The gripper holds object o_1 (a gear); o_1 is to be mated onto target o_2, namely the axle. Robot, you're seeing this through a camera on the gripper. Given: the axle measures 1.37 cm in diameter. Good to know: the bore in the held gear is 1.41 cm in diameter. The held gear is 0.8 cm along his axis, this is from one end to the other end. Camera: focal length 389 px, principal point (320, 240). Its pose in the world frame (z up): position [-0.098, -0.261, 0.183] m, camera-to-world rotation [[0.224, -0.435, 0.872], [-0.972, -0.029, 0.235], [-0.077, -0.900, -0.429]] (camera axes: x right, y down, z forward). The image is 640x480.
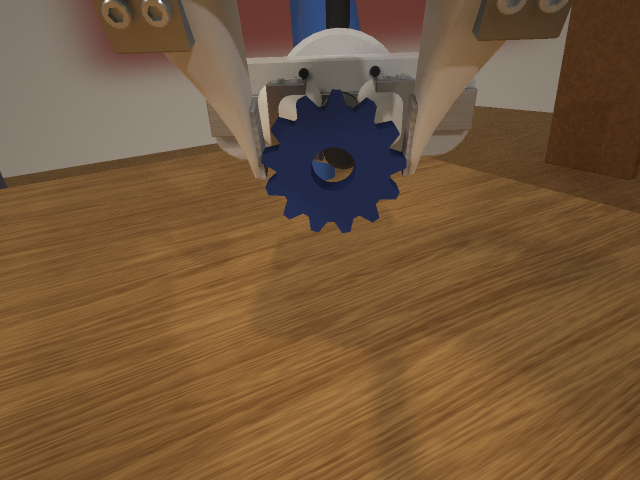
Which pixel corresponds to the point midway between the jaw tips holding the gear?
(333, 171)
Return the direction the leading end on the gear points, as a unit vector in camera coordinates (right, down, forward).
[0.03, -0.48, 0.88]
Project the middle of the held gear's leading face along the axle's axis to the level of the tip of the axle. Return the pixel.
(333, 160)
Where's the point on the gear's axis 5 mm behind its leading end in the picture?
(333, 166)
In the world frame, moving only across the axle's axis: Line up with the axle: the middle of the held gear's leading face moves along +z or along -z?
+z
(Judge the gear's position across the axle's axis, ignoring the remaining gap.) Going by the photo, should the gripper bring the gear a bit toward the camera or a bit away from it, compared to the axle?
A bit toward the camera, 2.9 mm.
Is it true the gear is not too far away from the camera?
No
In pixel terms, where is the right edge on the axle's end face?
(358, 150)
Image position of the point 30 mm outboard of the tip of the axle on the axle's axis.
(346, 183)
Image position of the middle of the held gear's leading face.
(333, 161)
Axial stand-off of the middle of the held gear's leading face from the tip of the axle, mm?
1.5 mm
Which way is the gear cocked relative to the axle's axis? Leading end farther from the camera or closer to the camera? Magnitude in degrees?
0°
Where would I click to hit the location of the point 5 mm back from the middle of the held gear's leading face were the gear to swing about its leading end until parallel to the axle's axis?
(333, 166)
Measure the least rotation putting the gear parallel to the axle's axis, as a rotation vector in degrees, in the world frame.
[0, 0, 0]
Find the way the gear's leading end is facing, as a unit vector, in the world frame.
[0.98, 0.19, 0.05]
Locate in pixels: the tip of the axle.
(343, 151)
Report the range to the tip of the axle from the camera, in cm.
13.2 cm
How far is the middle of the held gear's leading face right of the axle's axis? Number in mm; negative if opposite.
-3.6
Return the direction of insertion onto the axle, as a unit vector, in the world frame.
[0.98, 0.19, 0.05]
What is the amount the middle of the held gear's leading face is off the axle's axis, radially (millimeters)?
4.6 mm
